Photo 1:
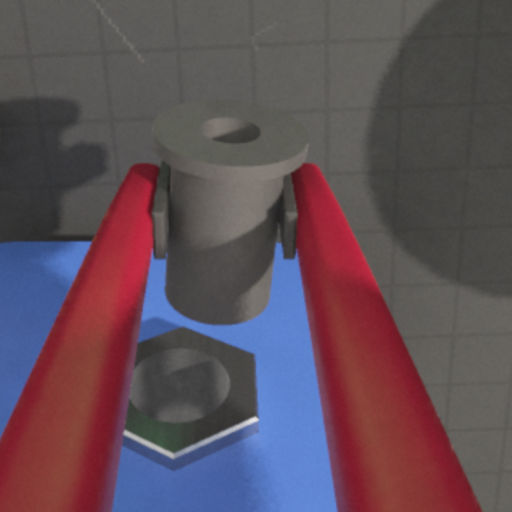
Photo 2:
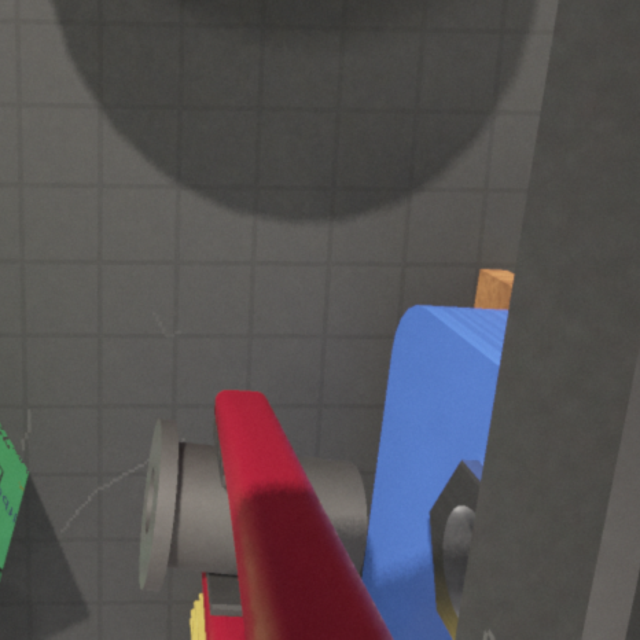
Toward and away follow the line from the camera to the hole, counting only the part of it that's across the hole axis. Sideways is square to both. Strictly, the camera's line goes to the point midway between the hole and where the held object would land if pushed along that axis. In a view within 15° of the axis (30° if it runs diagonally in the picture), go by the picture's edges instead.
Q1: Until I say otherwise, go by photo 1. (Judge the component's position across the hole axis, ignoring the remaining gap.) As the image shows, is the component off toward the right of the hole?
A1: Yes
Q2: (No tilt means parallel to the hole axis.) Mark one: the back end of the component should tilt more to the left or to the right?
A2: left
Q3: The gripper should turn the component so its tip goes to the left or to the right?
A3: So the tip goes to the right.
